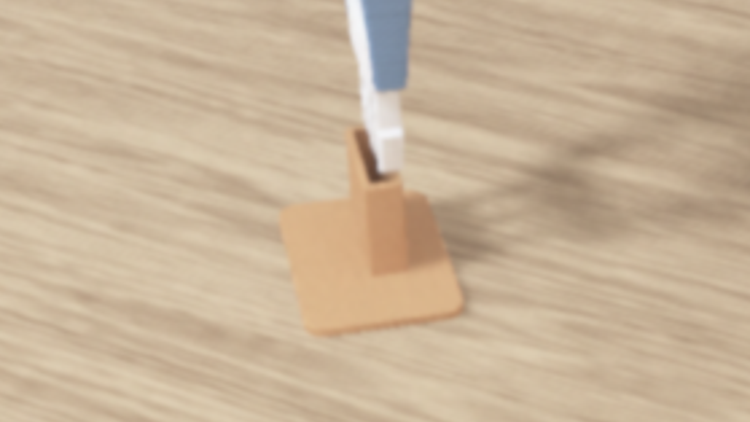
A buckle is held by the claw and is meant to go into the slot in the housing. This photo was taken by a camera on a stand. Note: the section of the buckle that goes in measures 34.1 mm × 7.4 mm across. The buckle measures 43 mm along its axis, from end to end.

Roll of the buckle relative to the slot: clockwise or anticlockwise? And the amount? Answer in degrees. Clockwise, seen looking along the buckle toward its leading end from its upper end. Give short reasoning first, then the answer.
Across its leading end, its midline runs from (372, 147) to (397, 144)
Matched to the slot, that would run from (372, 147) to (397, 144)
So it's rolled about 0°
Answer: 0°

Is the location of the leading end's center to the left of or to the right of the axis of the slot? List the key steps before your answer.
Leading end at (384, 145), slot at (373, 155)
Gap along the axis ≈ 2.5 mm
Pushed straight in, it lands at (385, 153)
Its miss has a component of 12.2 px to the right
Scale that way ≈ 3.33 px/mm
Offset = 12.2 / 3.33 = 3.7 mm
Answer: right

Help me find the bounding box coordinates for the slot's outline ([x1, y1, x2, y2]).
[351, 126, 395, 184]

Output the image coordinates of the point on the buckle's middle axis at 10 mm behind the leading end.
(382, 116)
